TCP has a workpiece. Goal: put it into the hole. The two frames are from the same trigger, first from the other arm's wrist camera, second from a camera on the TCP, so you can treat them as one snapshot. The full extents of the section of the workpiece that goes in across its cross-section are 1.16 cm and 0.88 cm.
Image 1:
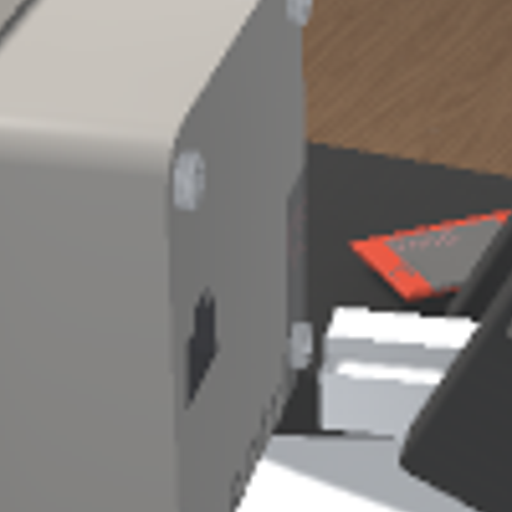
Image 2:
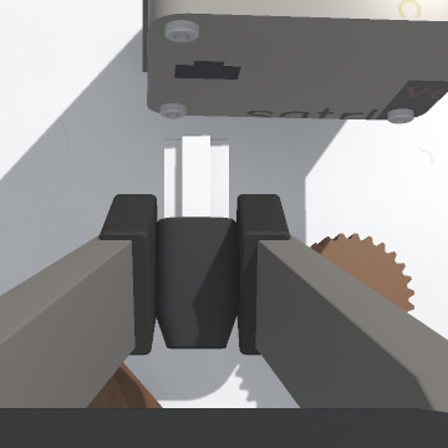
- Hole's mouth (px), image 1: (201, 350)
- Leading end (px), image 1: (331, 368)
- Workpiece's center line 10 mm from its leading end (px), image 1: (429, 378)
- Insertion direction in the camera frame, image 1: [-0.98, -0.13, 0.17]
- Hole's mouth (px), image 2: (207, 72)
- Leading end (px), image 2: (197, 143)
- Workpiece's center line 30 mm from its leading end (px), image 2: (196, 305)
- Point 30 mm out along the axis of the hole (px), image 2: (207, 230)
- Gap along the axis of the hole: 14 mm
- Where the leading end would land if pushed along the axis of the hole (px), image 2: (197, 71)
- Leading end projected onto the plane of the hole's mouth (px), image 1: (196, 354)
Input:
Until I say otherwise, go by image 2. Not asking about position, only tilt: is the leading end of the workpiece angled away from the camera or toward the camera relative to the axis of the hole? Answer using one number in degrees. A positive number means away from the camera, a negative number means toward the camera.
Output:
0
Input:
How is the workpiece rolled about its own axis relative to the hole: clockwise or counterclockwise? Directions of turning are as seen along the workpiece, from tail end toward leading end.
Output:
Counterclockwise
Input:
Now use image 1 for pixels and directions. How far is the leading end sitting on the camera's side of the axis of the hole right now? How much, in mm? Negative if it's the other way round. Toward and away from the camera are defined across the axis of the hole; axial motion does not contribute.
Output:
+2
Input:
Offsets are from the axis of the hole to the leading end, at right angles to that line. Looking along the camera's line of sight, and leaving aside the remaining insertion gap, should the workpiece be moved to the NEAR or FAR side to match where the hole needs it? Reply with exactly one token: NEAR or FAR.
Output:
FAR
